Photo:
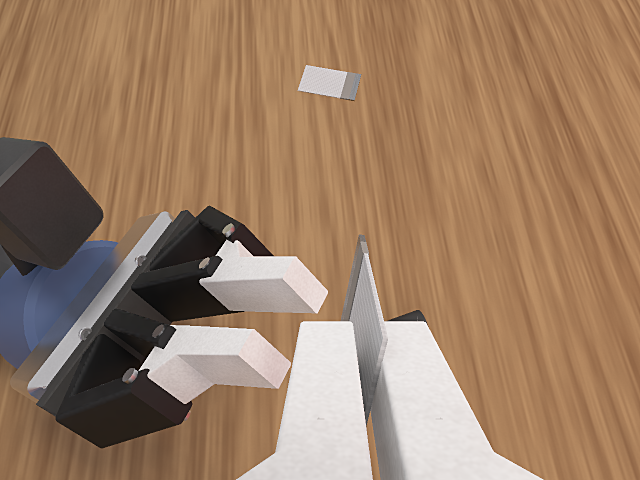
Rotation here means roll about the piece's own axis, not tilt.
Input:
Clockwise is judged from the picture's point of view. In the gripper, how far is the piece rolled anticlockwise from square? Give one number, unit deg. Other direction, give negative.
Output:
-10
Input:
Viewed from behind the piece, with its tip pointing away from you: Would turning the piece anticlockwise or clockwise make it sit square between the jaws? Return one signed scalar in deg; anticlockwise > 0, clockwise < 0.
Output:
10
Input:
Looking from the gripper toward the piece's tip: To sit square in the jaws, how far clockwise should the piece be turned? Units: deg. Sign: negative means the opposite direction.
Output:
-10
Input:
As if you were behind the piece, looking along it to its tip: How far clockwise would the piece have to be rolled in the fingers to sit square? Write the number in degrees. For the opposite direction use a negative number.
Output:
-10
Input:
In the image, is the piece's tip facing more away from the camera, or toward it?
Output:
Away
